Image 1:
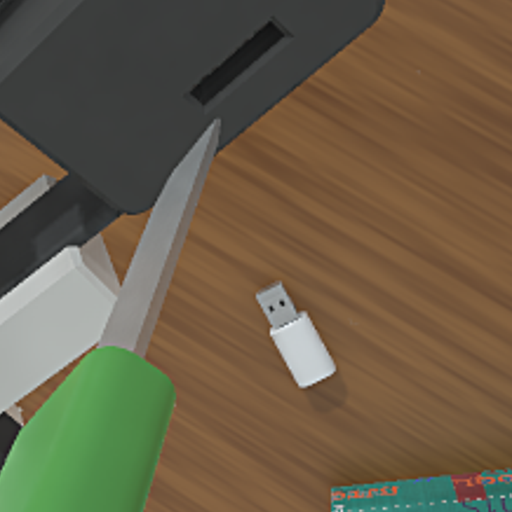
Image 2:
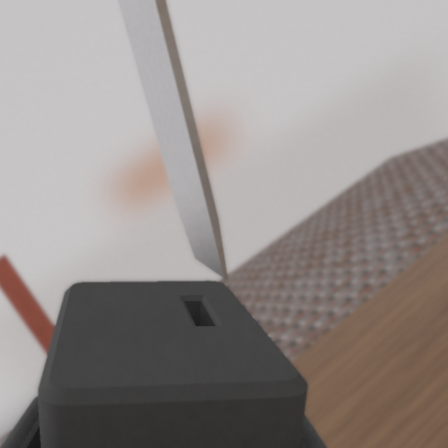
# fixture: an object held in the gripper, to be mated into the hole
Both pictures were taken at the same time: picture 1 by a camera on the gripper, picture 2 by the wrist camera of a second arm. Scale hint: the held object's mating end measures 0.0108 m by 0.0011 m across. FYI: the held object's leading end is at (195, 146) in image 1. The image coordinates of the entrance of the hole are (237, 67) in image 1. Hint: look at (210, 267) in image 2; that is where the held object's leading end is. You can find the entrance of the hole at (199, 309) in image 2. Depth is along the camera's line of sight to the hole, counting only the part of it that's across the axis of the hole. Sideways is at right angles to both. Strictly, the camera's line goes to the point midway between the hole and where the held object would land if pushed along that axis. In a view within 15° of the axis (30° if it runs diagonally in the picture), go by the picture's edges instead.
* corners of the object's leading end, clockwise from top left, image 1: (217, 117), (220, 119), (175, 175), (171, 172)
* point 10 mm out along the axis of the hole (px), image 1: (253, 109)
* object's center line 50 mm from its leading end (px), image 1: (106, 385)
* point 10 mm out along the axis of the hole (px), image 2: (202, 245)
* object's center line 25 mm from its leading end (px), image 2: (157, 65)
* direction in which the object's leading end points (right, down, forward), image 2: [0.28, 0.85, 0.45]
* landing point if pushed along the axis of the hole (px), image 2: (207, 328)
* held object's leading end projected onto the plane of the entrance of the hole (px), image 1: (184, 109)
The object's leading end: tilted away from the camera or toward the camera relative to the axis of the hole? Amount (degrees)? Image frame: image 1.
away, 14°
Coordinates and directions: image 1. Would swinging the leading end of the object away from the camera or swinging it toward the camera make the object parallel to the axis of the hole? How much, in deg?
toward, 14°
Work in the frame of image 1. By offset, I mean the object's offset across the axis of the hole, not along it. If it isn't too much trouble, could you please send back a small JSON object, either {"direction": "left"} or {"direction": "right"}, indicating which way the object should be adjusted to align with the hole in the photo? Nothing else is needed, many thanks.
{"direction": "right"}
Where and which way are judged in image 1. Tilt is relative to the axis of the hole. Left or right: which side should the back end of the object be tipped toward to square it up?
Right
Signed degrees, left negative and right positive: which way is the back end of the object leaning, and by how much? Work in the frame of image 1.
-14°
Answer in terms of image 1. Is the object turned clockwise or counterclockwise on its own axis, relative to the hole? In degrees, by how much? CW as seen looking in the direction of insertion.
counterclockwise, 13°
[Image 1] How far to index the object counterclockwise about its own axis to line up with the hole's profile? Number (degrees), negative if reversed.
-13
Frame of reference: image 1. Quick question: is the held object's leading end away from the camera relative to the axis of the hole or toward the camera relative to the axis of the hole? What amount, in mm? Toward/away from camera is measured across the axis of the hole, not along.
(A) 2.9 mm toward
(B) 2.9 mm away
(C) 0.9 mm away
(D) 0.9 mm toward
B
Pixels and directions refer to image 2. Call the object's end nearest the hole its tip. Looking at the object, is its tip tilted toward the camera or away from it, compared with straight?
away
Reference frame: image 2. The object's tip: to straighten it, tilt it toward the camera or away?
Toward, by 12°.
